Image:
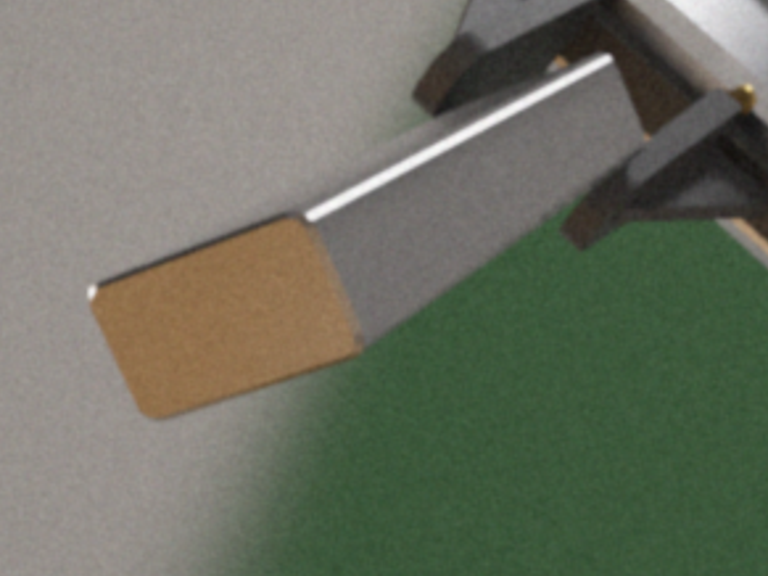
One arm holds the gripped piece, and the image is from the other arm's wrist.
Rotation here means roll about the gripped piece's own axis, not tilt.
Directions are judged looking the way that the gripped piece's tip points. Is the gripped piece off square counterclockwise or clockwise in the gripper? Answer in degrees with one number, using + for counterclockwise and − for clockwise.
28.2
